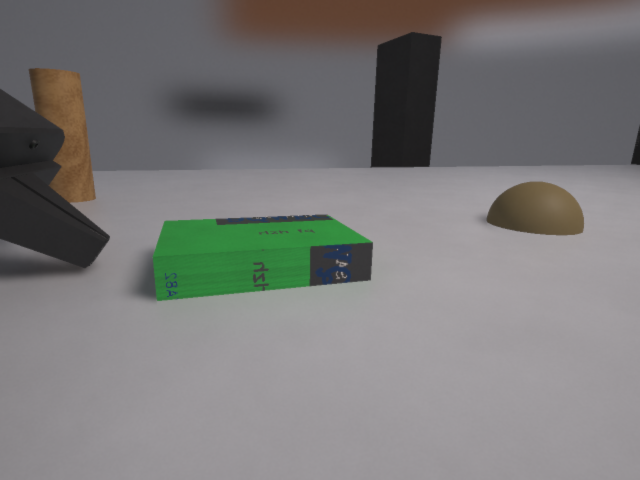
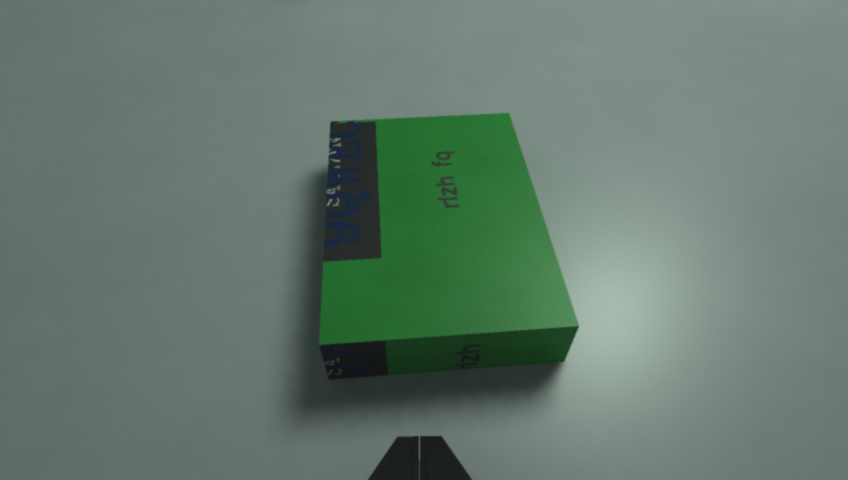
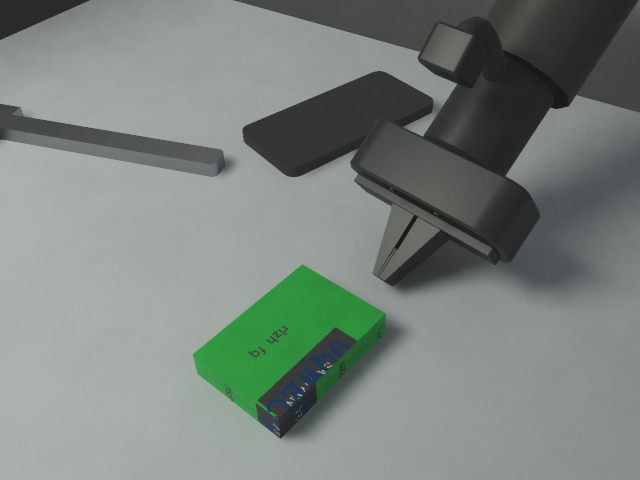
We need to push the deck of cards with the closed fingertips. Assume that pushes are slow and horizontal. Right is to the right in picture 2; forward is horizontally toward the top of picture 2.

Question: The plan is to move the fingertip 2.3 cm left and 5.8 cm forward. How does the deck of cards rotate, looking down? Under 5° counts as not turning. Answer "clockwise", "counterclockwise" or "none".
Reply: clockwise

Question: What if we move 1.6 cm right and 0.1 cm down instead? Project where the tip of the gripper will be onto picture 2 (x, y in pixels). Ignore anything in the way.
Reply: [487, 466]

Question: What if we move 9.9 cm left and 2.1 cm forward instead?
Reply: [29, 378]
